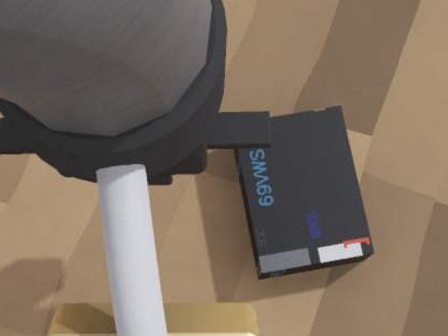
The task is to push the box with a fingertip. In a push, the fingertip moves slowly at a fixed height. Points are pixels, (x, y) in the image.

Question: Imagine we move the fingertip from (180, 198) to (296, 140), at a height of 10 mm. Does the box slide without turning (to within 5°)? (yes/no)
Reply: no
